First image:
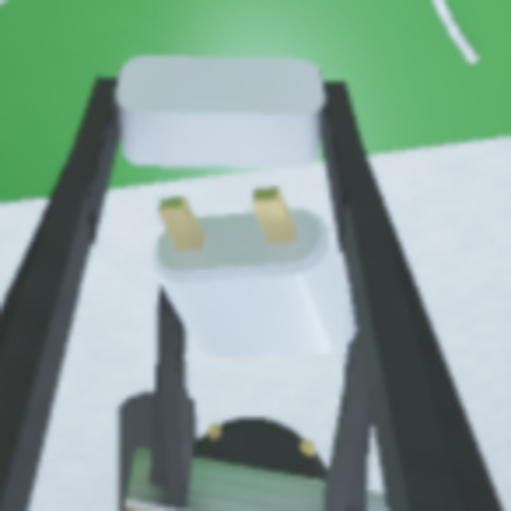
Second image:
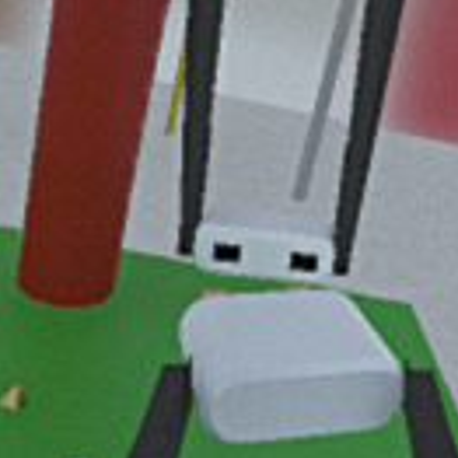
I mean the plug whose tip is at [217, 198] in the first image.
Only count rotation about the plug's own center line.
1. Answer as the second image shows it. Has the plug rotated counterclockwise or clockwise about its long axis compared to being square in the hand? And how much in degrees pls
clockwise, 3°
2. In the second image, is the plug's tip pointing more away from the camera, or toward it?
away
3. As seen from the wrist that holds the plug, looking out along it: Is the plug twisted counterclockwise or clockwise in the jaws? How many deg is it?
clockwise, 3°
